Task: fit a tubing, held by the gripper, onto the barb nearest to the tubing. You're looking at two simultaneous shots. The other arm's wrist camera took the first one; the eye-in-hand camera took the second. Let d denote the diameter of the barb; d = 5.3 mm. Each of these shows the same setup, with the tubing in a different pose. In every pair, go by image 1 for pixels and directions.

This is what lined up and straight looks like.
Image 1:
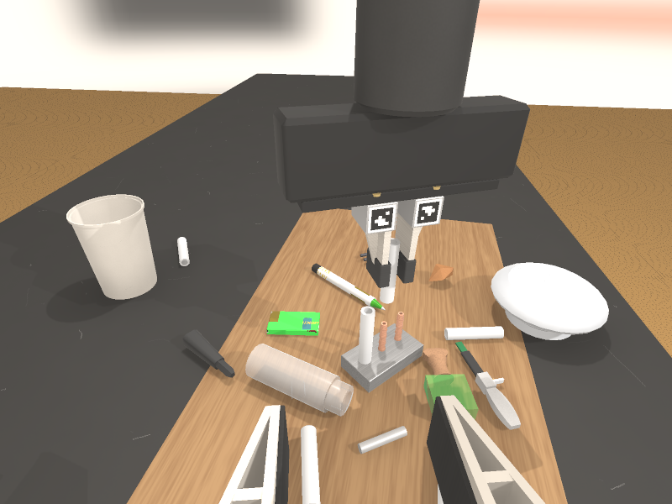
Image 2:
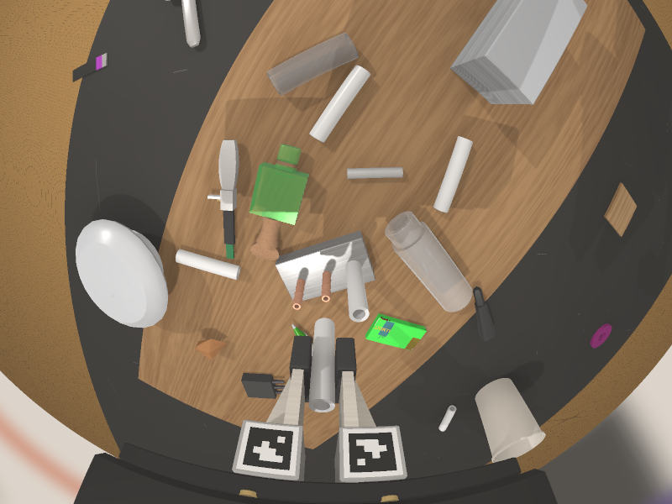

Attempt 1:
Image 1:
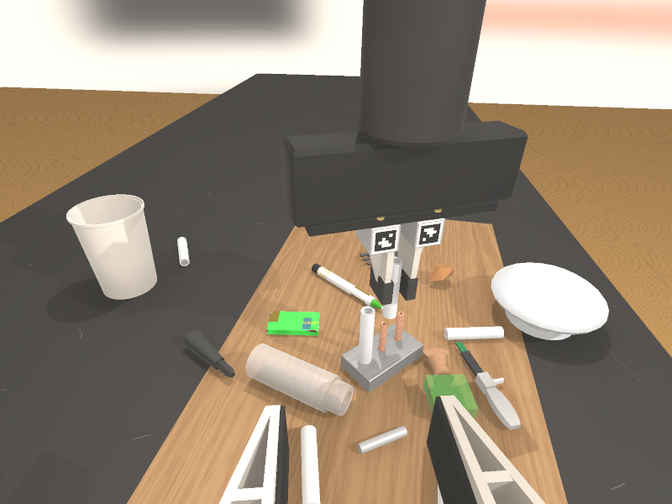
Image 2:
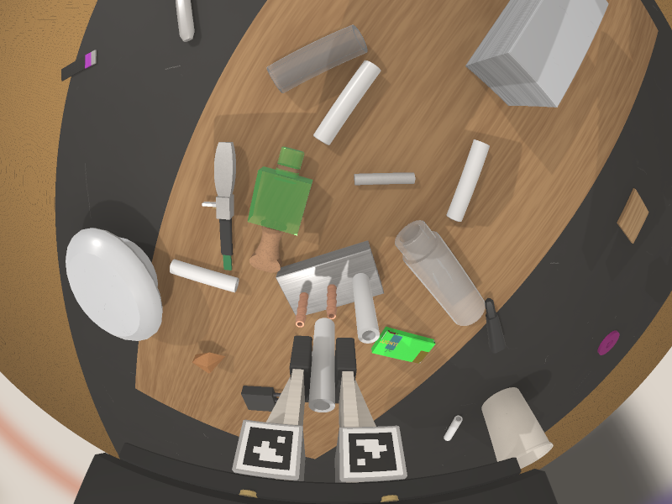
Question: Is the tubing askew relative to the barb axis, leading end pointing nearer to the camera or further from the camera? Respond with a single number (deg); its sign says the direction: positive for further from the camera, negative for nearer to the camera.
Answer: 0
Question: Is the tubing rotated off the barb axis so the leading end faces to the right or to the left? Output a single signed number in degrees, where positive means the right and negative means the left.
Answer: 0
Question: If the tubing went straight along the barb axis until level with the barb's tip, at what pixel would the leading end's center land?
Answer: [388, 322]
